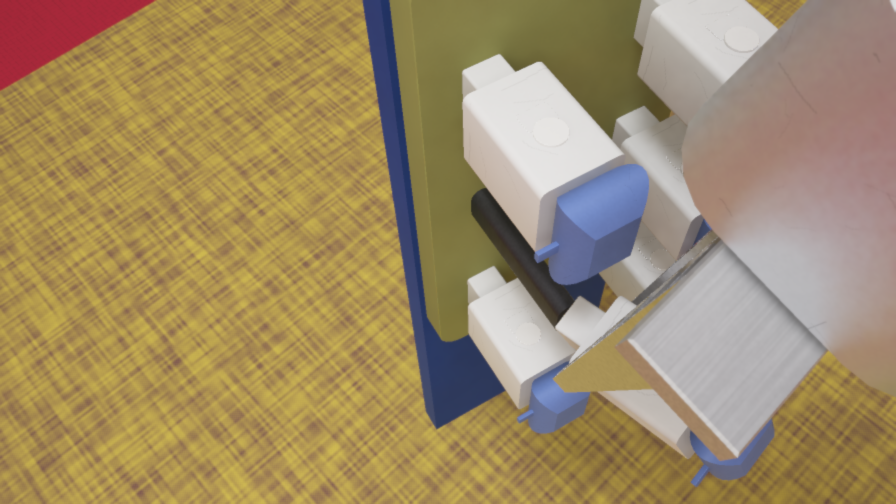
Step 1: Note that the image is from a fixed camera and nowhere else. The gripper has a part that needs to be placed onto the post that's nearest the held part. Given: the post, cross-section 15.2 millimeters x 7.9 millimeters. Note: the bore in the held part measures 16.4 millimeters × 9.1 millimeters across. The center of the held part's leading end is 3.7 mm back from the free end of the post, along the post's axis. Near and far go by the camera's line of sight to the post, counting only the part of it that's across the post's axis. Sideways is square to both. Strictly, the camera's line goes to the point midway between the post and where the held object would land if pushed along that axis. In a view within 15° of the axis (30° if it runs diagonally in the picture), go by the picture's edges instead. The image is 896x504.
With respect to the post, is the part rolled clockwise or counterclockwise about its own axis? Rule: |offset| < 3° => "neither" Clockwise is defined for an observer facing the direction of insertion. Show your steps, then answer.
Across its leading end, its midline runs from (562, 337) to (587, 305)
Matched to the post, that would run from (561, 334) to (588, 308)
So it's rolled about 21° counterclockwise
Final answer: counterclockwise
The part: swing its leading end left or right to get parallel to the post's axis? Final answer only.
right
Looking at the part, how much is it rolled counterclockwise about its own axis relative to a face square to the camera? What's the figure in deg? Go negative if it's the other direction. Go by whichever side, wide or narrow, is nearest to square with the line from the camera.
-6
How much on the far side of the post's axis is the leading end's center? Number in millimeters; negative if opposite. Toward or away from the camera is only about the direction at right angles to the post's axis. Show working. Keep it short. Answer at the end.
Leading end at (574, 321), post at (566, 318)
Gap along the axis ≈ 3.7 mm
Pushed straight on, it lands at (568, 312)
Its miss has a component of 4.1 px towards the camera
Scale that way ≈ 1.08 px/mm
Offset = 4.1 / 1.08 = 3.8 mm
Final answer: -3.8
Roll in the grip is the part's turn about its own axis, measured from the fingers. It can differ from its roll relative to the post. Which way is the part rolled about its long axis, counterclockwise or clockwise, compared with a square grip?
counterclockwise
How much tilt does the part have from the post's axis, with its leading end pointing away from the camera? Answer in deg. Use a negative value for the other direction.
+4
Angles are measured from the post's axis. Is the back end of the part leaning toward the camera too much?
Yes
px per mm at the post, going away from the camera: 1.1
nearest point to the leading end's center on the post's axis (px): (573, 327)
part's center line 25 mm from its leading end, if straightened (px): (622, 385)
